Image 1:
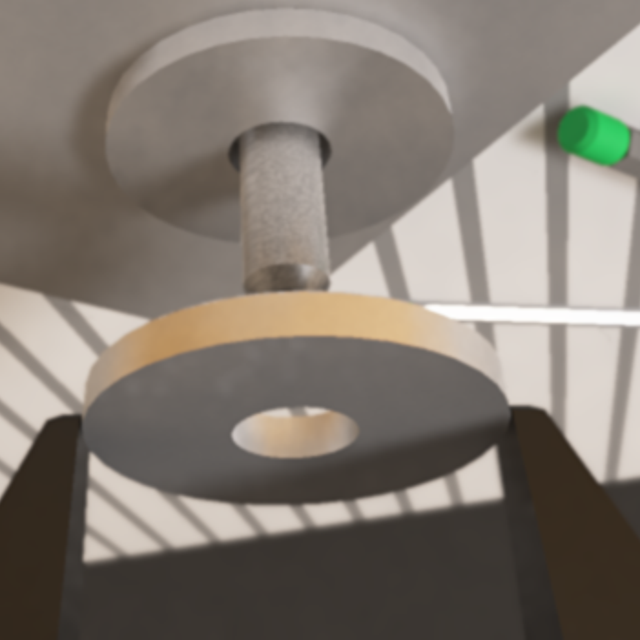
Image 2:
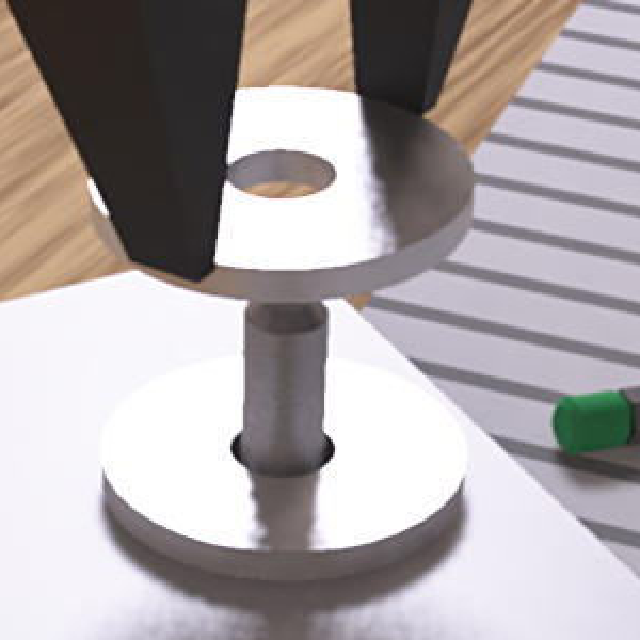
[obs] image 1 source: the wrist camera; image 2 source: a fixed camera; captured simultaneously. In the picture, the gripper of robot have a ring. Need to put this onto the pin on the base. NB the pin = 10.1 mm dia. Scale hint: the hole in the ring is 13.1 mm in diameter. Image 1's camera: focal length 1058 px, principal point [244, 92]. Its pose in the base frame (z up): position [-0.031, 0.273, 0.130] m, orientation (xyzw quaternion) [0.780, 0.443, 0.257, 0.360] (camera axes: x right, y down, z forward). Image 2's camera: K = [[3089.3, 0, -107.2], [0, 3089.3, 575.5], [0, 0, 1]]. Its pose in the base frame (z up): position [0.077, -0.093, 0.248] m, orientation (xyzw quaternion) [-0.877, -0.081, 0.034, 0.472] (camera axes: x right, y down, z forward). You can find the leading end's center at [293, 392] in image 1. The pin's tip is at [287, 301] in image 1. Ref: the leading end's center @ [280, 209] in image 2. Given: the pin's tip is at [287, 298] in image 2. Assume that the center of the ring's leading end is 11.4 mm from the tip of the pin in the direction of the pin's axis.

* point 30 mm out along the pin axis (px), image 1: [302, 582]
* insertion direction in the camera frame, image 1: [-0.02, -0.77, 0.64]
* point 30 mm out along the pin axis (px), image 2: [293, 64]
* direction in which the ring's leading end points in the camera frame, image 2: [0.05, 0.82, 0.57]
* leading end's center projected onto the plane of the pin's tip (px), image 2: [278, 295]
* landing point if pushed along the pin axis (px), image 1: [288, 295]
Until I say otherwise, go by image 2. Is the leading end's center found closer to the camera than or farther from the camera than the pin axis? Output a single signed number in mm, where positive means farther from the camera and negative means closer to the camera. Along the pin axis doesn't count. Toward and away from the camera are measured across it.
+0.7
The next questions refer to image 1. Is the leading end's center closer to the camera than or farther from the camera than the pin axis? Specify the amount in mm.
1.3 mm closer
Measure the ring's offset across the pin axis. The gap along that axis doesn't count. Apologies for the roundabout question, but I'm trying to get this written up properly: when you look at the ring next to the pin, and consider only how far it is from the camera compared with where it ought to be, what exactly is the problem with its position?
It's too close to the camera
